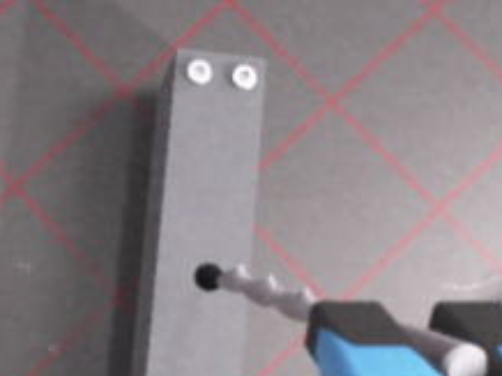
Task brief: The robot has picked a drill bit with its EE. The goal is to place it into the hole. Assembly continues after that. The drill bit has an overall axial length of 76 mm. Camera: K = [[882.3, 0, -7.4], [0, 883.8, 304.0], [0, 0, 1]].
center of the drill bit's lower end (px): (229, 276)
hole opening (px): (208, 277)
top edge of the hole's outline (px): (208, 262)
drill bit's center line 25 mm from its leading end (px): (282, 297)
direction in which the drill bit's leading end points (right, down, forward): [-0.10, -0.18, 0.98]
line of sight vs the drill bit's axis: 22°
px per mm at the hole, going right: 4.6
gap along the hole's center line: 13.9 mm
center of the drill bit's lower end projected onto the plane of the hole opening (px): (212, 288)
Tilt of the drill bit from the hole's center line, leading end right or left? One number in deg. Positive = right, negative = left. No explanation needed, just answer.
-6
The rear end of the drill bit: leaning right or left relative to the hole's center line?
right
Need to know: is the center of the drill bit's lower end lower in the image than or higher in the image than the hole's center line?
lower
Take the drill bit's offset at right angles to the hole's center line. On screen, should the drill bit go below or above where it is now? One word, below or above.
above
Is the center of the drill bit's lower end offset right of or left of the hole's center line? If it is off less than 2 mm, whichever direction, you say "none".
none
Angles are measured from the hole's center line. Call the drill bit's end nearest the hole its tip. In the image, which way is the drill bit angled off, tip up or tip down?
Tip up
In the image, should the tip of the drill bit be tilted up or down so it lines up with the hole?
down
